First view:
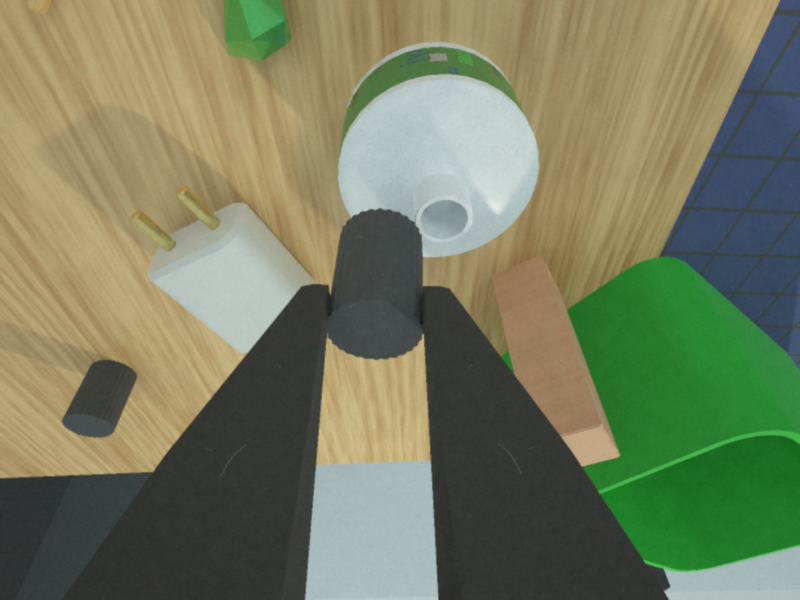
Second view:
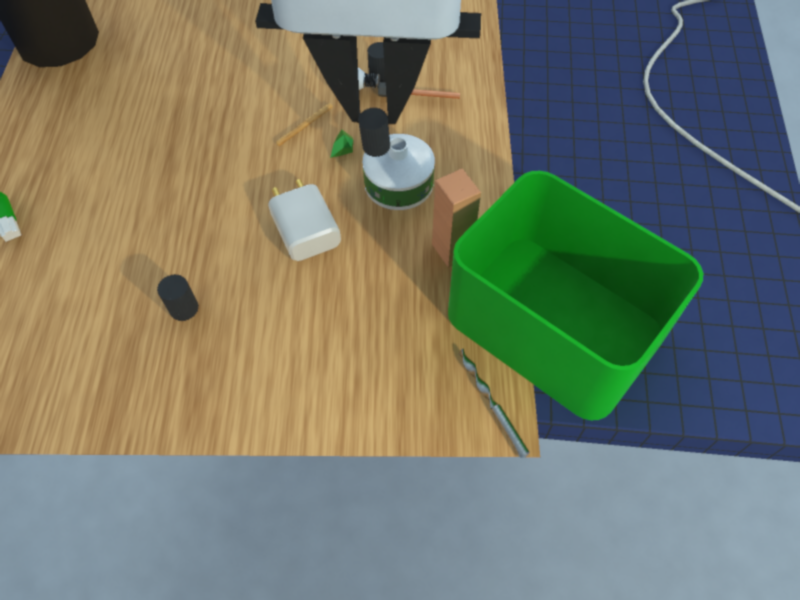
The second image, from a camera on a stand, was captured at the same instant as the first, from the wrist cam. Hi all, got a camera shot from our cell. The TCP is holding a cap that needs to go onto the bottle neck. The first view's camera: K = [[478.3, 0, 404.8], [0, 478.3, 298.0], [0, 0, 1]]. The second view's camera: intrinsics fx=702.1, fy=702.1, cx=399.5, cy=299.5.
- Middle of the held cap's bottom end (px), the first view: [381, 241]
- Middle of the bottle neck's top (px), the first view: [444, 220]
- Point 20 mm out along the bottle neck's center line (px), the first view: [452, 275]
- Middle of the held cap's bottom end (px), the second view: [376, 146]
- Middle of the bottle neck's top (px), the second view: [398, 144]
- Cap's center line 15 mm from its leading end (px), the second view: [374, 131]
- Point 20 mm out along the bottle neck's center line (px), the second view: [397, 123]
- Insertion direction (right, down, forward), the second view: [0.01, 0.51, 0.86]
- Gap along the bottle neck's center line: 2 mm
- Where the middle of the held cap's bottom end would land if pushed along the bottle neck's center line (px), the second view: [376, 148]
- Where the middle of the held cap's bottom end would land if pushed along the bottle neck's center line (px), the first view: [381, 235]
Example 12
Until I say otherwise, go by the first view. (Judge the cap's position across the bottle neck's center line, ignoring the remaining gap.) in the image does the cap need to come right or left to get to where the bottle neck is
right
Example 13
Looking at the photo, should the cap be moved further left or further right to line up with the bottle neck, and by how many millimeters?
Further right, 16 mm
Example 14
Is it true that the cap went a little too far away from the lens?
Yes
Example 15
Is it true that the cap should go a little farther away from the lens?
No
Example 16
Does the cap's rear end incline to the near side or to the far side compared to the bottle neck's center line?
Far side
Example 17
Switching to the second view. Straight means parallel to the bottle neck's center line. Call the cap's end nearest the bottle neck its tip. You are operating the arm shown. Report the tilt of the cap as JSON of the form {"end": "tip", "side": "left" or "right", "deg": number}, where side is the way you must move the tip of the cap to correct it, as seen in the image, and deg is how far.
{"end": "tip", "side": "left", "deg": 3}
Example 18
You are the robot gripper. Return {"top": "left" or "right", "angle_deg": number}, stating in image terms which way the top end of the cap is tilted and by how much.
{"top": "left", "angle_deg": 3}
